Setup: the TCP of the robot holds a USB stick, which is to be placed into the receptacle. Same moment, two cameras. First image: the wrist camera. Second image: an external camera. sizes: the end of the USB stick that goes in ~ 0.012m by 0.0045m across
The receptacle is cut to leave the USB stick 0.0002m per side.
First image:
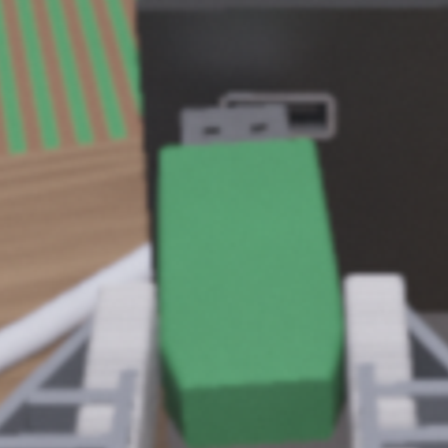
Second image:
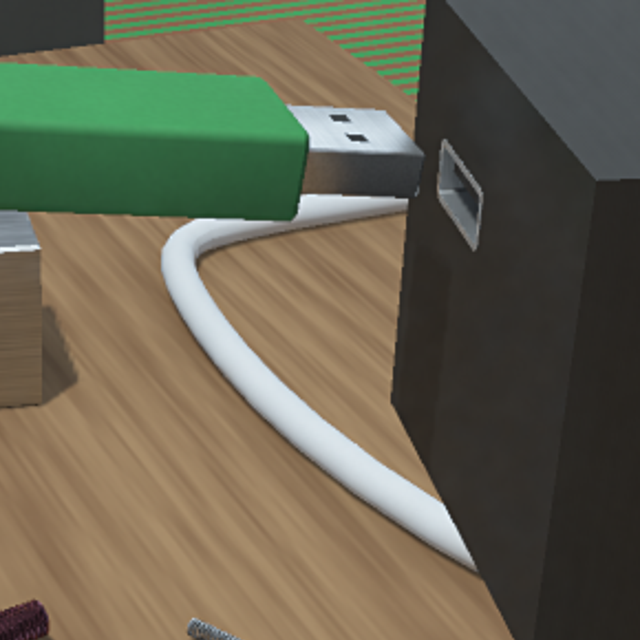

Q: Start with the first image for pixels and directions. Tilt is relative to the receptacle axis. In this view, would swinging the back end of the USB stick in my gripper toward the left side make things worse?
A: No
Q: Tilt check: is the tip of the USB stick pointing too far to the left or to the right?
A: left
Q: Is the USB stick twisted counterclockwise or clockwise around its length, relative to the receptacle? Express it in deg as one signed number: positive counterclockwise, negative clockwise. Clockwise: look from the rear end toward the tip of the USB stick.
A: 1
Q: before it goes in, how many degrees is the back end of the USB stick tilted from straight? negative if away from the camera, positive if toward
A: +7°
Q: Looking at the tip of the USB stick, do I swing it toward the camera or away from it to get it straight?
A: Toward
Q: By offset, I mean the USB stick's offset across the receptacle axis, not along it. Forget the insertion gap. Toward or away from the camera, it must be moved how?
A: Away from the camera
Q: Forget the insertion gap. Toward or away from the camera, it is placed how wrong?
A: Too much toward the camera
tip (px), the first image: (234, 123)
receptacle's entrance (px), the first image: (277, 117)
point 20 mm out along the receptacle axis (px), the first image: (276, 222)
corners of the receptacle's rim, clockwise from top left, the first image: (224, 100), (328, 99), (328, 133), (225, 134)
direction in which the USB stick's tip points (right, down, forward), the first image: [-0.06, -0.37, 0.93]
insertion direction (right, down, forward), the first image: [0.01, -0.48, 0.87]
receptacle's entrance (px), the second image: (459, 194)
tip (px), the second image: (401, 153)
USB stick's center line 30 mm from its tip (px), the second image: (91, 139)
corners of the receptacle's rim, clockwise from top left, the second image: (443, 144), (480, 196), (475, 245), (439, 192)
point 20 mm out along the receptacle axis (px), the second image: (248, 204)
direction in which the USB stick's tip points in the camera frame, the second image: [0.97, 0.00, 0.24]
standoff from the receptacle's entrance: 4.5 mm
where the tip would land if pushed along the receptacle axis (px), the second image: (447, 151)
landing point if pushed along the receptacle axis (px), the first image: (235, 102)
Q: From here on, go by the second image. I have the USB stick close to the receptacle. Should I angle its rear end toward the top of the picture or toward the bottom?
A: Bottom
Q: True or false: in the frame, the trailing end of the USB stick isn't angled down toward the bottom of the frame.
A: True
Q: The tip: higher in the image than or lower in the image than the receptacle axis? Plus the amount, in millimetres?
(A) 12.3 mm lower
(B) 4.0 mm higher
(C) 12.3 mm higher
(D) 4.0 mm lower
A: B
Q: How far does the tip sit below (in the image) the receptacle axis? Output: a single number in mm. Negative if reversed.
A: -4.0
